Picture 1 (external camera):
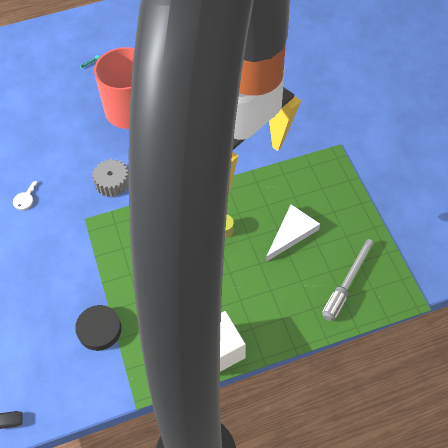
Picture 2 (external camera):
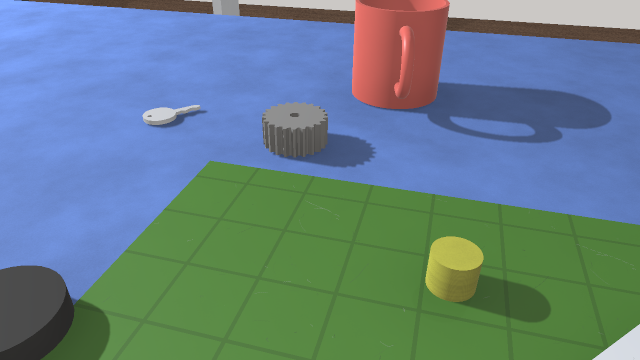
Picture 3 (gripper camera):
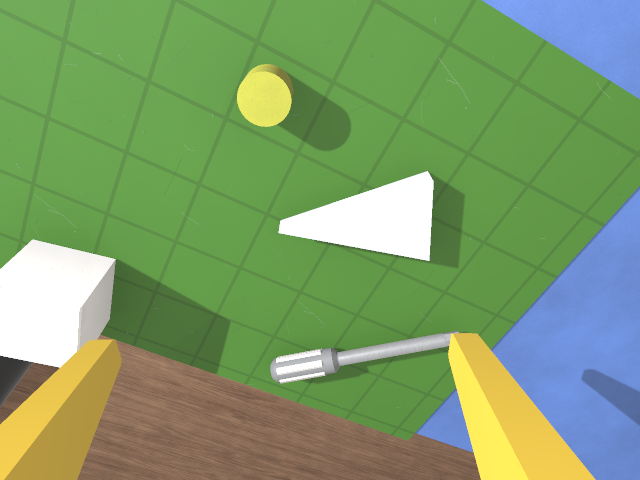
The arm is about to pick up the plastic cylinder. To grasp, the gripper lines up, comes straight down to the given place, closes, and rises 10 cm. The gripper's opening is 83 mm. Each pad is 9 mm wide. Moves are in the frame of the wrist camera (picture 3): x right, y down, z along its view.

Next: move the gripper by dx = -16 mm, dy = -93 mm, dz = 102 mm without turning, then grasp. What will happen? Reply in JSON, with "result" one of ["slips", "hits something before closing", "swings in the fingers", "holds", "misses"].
{"result": "holds"}

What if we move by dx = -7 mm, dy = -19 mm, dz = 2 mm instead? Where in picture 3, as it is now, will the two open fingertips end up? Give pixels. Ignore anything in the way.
(95, 274) and (420, 268)
